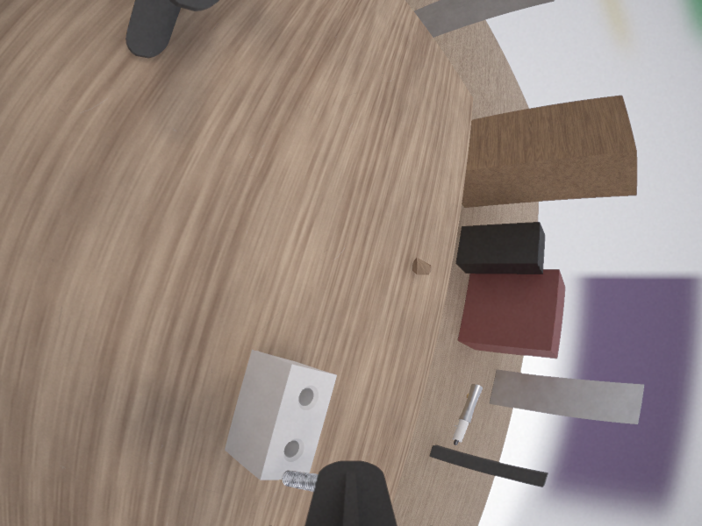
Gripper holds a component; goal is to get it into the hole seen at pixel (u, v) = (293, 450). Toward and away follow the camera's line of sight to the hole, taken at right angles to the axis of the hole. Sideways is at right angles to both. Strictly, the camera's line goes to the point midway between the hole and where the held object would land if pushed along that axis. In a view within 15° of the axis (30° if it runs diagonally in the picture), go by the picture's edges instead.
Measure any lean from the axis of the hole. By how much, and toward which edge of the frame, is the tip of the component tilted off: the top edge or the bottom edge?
17.0° toward the bottom edge

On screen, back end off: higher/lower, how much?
Higher, 17.0°

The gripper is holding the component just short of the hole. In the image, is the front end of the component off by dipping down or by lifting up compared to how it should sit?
down

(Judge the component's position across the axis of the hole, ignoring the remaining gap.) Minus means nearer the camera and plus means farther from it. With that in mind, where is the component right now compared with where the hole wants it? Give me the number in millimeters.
-6.0 mm

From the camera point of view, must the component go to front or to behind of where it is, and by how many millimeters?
To behind, 6.0 mm

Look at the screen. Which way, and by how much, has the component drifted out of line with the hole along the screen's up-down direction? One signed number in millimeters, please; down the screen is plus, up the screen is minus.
+12.9 mm

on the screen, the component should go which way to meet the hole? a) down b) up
b
